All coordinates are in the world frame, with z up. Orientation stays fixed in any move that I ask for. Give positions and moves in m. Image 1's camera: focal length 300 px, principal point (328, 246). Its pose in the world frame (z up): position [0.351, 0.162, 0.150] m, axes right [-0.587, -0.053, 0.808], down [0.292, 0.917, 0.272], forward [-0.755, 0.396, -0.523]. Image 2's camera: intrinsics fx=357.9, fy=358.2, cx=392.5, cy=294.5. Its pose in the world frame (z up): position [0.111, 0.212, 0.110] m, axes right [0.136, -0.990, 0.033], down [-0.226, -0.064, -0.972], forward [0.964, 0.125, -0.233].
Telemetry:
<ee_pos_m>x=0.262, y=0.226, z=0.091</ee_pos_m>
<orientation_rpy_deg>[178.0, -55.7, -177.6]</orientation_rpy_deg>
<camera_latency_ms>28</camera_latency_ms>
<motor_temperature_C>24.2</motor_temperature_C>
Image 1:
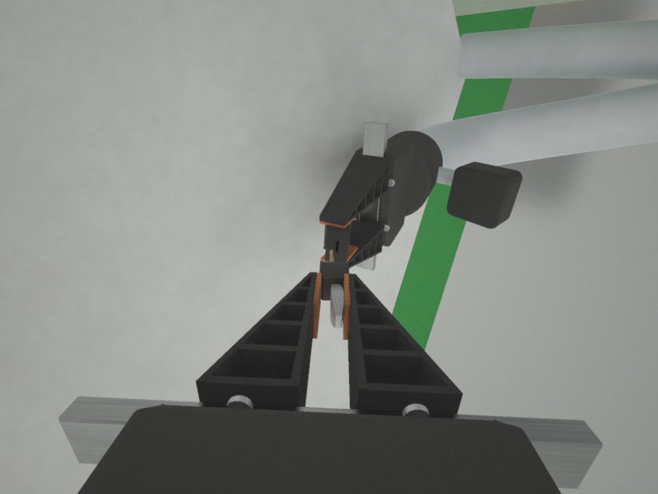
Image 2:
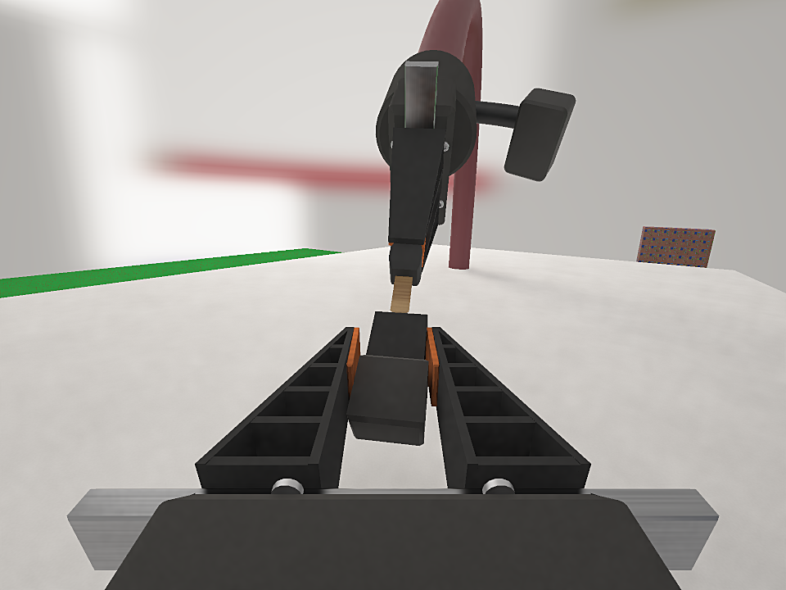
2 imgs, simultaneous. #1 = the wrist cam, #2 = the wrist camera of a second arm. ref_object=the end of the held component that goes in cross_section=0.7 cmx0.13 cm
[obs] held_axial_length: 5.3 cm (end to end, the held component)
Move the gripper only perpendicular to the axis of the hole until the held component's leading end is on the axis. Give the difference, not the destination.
x=-0.002, y=-0.002, z=0.002
